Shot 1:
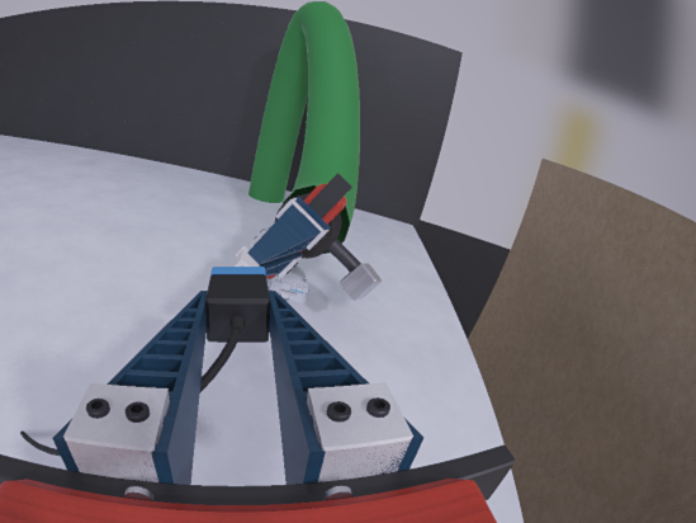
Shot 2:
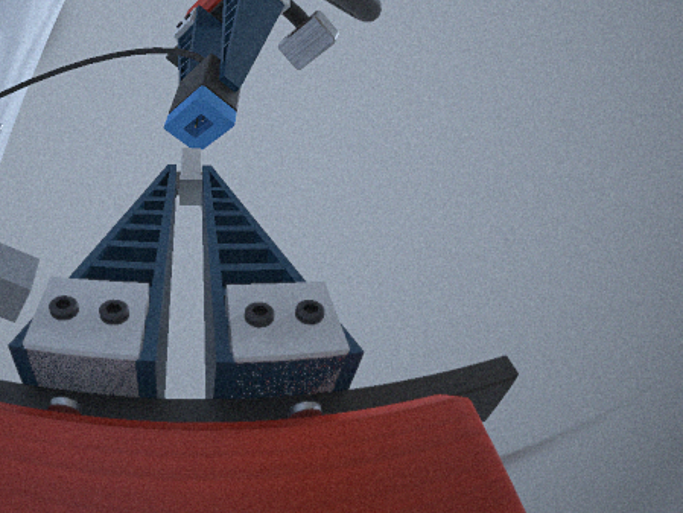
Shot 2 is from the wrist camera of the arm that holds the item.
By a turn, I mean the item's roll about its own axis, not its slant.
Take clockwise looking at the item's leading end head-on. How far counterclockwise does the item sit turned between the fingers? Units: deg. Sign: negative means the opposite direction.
0
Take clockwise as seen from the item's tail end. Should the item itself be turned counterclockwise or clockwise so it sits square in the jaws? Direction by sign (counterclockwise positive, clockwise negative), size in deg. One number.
0
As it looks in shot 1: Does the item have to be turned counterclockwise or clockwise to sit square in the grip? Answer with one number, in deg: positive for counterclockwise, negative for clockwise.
0
